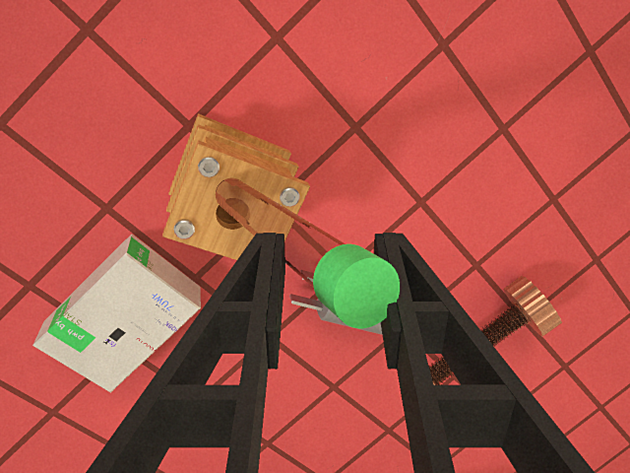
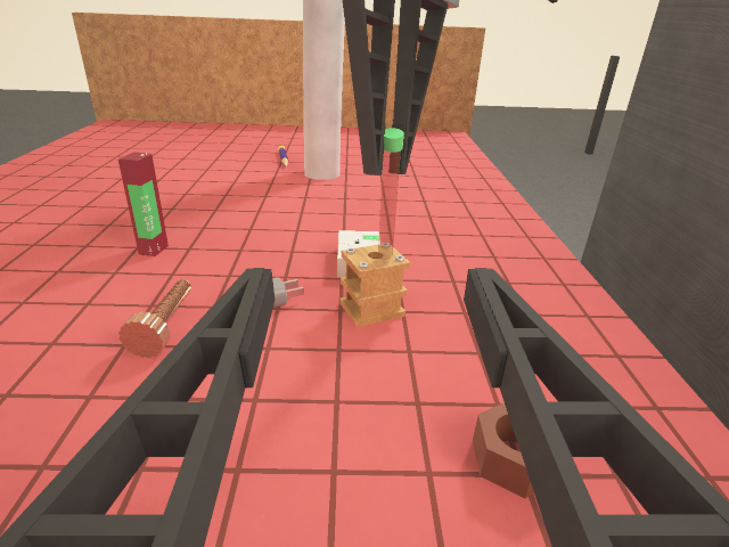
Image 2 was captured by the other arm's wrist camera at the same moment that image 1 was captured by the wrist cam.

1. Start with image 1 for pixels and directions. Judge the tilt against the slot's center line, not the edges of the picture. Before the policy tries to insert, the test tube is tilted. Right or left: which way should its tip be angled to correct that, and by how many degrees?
Right, 12 degrees
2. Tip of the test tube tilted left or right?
Left
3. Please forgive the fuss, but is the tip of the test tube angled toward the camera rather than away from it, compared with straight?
No
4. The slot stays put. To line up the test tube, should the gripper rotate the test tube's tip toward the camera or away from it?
Rotate the tip 7° toward the camera.
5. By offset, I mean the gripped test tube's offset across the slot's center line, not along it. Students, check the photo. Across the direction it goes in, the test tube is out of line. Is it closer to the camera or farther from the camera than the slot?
Closer
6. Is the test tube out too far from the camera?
No
